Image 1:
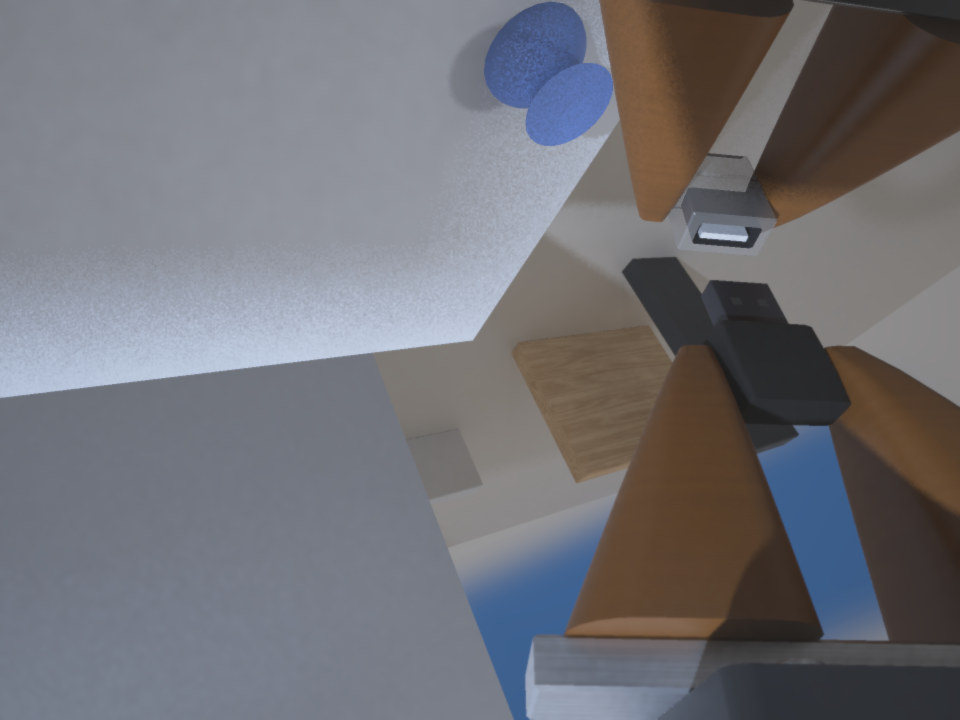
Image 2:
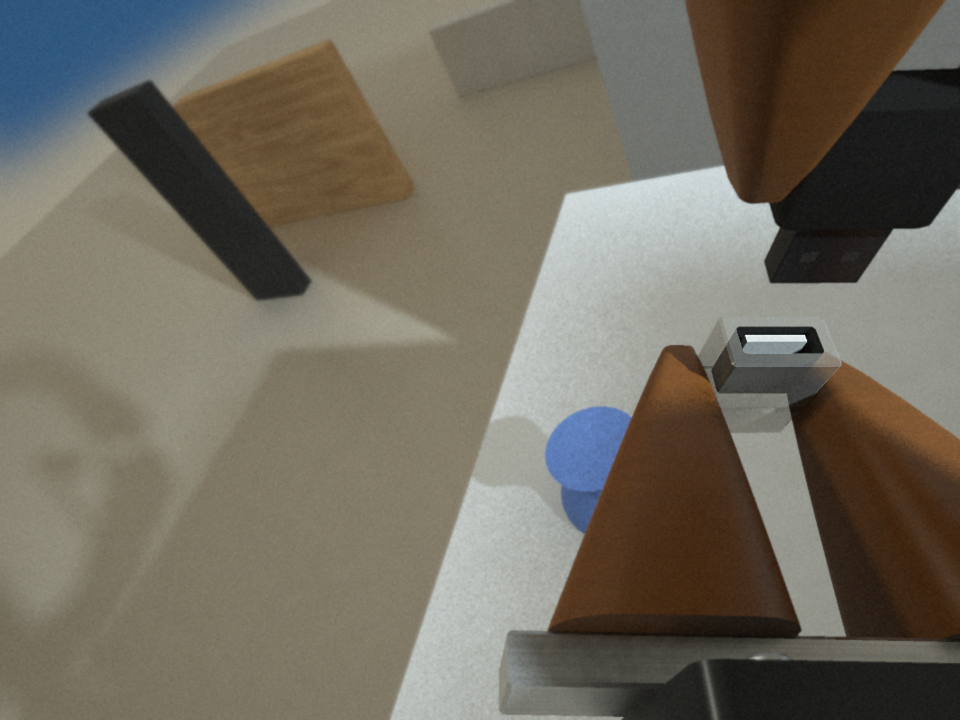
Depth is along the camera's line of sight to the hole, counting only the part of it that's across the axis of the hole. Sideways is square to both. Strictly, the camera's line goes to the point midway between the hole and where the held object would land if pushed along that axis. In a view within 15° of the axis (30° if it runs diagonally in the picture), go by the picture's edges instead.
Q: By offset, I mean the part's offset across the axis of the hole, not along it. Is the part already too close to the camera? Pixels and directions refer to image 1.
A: No
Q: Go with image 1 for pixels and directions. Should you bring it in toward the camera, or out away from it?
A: In toward the camera
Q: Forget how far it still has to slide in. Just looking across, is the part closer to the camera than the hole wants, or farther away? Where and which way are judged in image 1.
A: farther away
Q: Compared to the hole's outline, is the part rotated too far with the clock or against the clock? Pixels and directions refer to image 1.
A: with
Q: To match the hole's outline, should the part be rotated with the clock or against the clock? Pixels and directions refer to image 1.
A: against
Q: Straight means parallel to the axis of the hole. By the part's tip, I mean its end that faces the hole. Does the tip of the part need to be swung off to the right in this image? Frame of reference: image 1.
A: Yes.
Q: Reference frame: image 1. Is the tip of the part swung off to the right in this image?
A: No.
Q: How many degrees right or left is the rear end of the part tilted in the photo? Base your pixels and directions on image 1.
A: 4° right.
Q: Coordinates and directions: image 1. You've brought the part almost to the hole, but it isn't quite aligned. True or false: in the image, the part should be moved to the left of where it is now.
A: False
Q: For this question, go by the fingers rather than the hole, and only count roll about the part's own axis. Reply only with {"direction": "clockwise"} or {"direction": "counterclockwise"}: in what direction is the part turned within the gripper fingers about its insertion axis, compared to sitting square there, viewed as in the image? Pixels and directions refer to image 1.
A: {"direction": "clockwise"}
